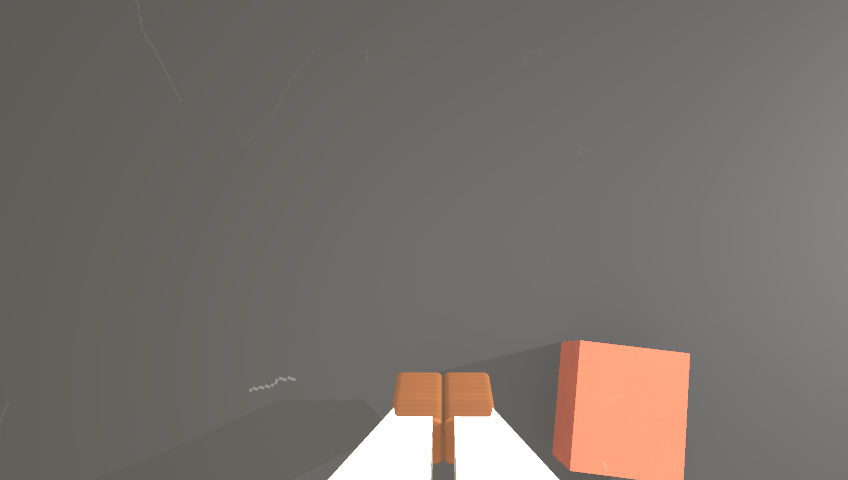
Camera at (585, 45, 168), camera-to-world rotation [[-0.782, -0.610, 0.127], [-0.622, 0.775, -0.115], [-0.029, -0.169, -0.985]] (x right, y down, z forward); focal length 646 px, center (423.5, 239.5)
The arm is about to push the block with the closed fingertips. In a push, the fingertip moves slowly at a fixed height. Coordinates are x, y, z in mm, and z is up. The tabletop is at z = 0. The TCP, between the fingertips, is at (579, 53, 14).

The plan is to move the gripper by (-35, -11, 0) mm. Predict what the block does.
It slides, and turns counterclockwise by about 45° (seen from above).
